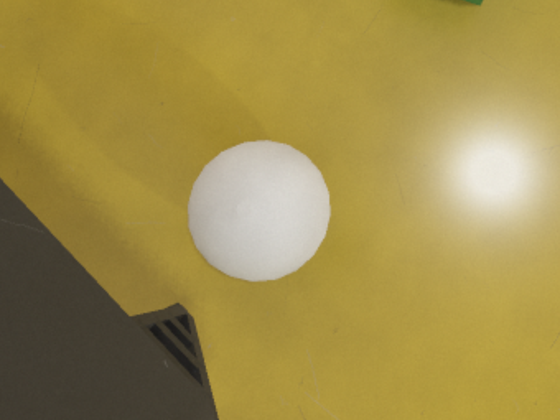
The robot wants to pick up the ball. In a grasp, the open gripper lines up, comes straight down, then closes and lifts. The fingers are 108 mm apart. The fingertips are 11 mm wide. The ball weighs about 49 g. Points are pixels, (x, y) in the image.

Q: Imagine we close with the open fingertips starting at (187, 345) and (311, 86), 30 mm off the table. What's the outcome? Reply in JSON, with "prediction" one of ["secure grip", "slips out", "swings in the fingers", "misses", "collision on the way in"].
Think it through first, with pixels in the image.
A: Way in: clear.
The fingers overlap it by 24 mm from their tips.
Width at the pads: 53 mm
Once gripped, the pads press on it about 10° from head-on.
Weight: about 49 g
Center of mass: (261, 209), 2 mm horizontally from the middle of where it's gripped
The pads can hold that.
Answer: {"prediction": "secure grip"}
